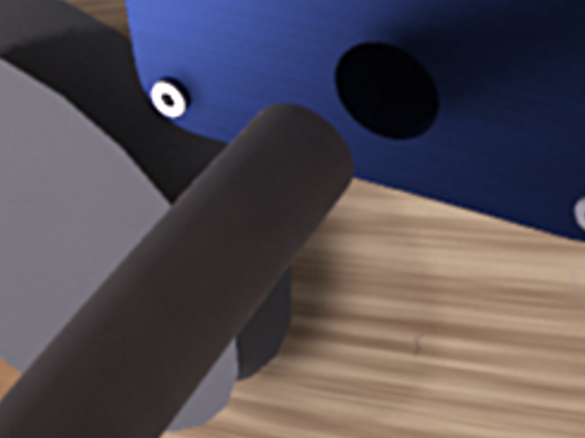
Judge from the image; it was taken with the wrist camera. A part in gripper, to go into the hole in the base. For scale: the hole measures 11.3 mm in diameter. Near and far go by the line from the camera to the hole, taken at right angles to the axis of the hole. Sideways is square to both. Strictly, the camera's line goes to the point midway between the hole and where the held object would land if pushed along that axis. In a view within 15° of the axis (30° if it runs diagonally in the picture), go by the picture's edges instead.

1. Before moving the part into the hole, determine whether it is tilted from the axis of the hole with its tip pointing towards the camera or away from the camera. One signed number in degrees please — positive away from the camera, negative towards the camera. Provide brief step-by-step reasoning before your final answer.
Tip at [302, 152]
30 mm back along its center line: [110, 383]
If it were straight, that would be at [115, 380]
The difference has a component of 6.1 px away from the camera
At about 5.65 px/mm, that's 6.1 / 5.65 = 1.1 mm
Its tail end leans asin(1.1 / 30) = 2° that way, so its tip points towards the camera
Answer: -2
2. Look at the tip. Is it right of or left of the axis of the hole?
left
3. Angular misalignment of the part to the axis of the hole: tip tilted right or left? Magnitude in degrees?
0°
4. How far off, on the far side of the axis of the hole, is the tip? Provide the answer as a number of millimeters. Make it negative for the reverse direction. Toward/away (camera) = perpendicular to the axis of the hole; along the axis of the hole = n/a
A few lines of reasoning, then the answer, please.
Tip at [302, 152], hole at [385, 92]
Gap along the axis ≈ 9.4 mm
Pushed straight in, it lands at [346, 99]
Its miss has a component of 31.1 px away from the camera
Scale that way ≈ 7.54 px/mm
Offset = 31.1 / 7.54 = 4.1 mm
Answer: 4.1
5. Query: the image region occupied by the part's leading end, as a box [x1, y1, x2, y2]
[252, 103, 353, 198]
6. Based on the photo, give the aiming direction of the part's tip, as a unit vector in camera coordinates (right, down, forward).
[0.41, -0.62, 0.67]
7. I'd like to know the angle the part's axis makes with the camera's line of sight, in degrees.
49
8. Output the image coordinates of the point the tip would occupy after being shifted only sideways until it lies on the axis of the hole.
[343, 145]
